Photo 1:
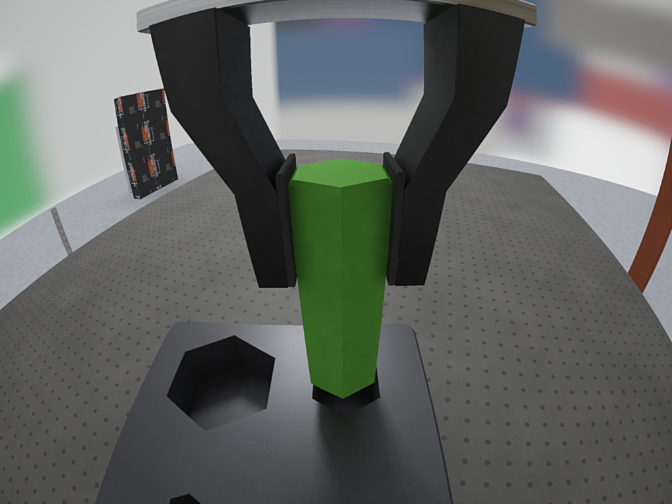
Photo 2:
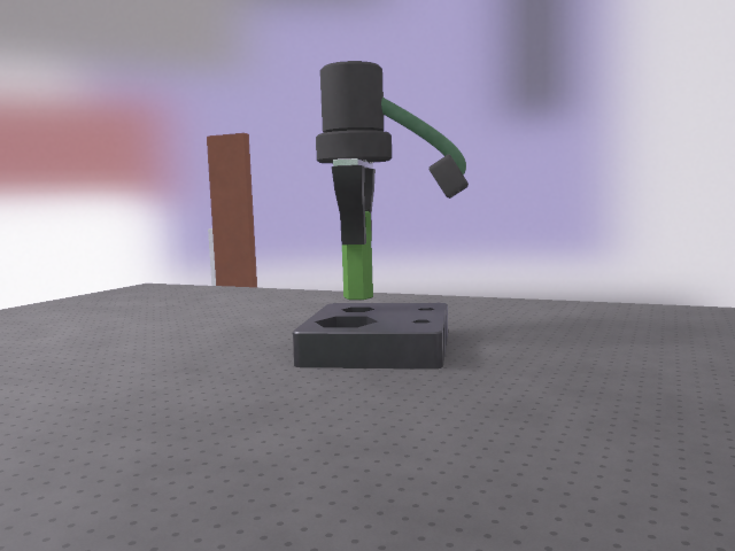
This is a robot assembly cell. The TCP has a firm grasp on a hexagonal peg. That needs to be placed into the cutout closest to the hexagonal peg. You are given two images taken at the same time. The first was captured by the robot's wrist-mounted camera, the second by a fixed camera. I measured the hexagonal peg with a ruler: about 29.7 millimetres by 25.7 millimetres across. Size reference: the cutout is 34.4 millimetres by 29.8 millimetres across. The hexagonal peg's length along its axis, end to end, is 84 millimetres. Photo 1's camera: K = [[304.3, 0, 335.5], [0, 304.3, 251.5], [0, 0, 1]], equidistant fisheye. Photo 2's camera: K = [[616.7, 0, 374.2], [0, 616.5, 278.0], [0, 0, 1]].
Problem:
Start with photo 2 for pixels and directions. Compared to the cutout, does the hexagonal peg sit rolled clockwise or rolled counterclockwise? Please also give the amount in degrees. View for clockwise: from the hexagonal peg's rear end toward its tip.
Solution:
0 degrees
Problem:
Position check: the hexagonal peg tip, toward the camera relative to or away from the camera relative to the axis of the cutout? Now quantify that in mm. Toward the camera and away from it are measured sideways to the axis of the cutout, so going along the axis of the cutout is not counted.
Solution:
Toward, 1.7 mm
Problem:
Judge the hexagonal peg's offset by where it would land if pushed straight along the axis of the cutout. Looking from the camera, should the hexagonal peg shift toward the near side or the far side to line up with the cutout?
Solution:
Far side
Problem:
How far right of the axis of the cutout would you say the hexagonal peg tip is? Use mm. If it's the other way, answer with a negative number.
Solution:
1.0
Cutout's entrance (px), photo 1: (345, 383)
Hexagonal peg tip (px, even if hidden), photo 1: (342, 370)
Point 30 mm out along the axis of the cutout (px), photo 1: (346, 340)
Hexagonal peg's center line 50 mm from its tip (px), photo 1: (341, 275)
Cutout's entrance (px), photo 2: (357, 309)
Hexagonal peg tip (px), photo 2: (358, 298)
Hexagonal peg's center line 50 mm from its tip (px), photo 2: (356, 247)
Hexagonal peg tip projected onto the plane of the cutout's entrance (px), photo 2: (358, 309)
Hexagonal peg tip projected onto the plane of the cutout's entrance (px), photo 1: (342, 385)
